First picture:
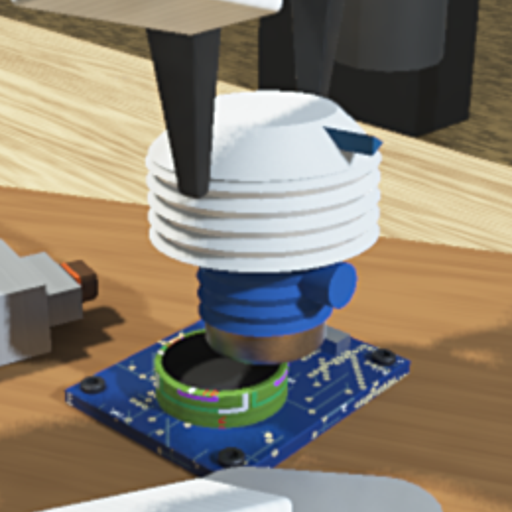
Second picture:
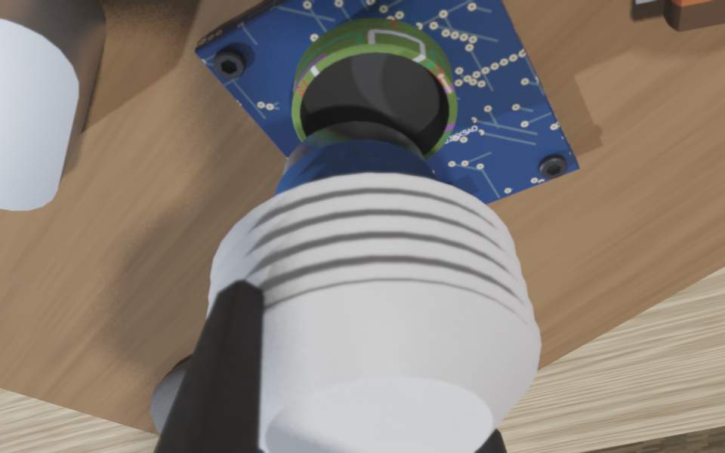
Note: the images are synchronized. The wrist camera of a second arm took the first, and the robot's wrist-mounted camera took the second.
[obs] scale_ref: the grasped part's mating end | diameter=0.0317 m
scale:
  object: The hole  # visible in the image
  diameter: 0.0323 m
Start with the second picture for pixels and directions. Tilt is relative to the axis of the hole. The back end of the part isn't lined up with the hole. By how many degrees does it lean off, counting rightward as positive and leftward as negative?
+3.6°
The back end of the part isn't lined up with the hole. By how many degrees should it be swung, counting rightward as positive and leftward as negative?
-3.6°
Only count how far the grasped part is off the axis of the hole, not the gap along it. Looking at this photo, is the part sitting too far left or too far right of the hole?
It's sitting too far left.
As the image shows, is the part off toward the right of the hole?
No
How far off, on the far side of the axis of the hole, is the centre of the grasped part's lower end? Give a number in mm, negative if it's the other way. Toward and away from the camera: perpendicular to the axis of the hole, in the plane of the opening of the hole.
11
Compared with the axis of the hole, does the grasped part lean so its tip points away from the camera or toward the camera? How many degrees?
0.0 deg
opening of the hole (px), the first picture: (221, 359)
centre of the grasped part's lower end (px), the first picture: (265, 338)
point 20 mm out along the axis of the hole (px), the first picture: (220, 292)
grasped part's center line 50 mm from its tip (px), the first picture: (262, 155)
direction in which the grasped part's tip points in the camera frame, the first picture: [0.02, 0.93, 0.36]
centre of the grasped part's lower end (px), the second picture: (354, 175)
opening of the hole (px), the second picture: (374, 116)
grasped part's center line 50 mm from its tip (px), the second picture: (373, 372)
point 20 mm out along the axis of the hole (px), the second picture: (376, 180)
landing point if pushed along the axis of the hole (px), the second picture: (354, 154)
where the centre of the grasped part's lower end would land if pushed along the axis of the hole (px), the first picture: (265, 360)
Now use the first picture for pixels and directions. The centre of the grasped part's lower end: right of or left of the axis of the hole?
right
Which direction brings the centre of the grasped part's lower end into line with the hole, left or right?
left
